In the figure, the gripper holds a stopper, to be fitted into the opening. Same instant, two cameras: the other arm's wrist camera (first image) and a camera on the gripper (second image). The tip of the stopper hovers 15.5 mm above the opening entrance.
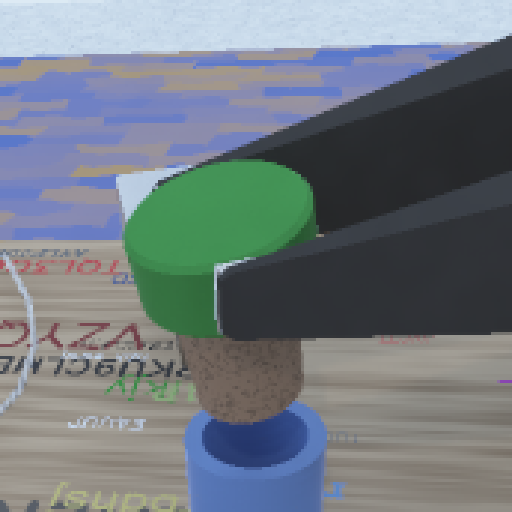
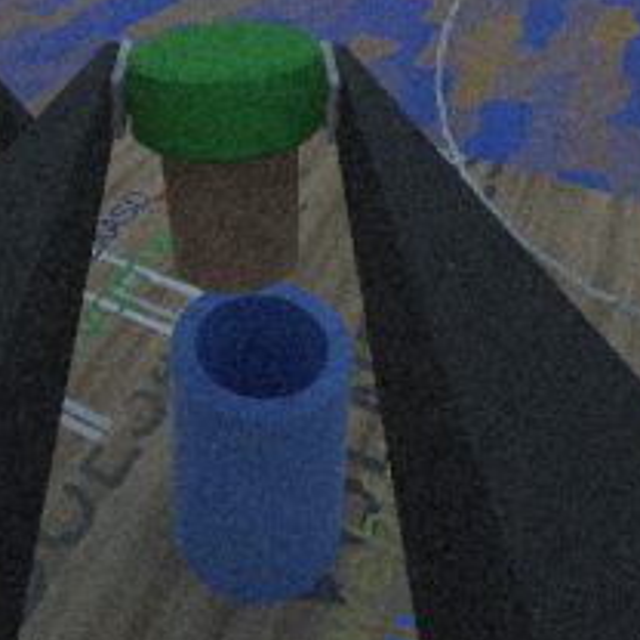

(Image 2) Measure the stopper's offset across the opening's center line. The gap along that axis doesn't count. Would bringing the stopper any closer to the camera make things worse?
No
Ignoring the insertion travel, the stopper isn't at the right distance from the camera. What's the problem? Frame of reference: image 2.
It's too far from the camera.
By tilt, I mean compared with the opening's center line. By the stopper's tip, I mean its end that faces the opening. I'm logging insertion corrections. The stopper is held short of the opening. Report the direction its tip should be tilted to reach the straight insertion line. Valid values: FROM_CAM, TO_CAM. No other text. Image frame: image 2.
FROM_CAM
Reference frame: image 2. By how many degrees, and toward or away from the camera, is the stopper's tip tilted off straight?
10 degrees, toward the camera.
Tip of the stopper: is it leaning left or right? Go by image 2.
Right.
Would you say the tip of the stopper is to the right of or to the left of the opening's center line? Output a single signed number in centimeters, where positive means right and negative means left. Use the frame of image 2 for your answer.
-0.5
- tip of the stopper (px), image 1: [250, 386]
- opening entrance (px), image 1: [254, 435]
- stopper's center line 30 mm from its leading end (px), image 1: [223, 252]
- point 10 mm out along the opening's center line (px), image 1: [254, 395]
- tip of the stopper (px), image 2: [236, 258]
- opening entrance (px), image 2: [261, 343]
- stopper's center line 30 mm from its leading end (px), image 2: [225, 90]
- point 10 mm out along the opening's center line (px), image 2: [262, 295]
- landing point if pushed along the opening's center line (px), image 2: [235, 331]
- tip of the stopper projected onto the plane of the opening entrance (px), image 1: [251, 449]
